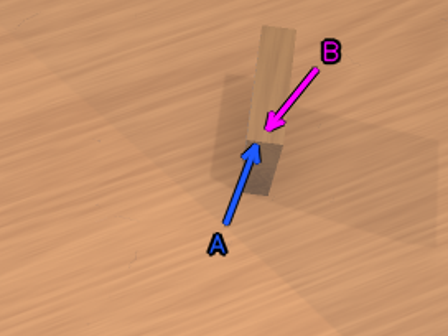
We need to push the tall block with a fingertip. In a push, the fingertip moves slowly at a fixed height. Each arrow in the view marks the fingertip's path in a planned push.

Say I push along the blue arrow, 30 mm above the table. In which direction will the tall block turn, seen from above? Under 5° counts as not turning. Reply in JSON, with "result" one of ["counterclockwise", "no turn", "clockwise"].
{"result": "no turn"}
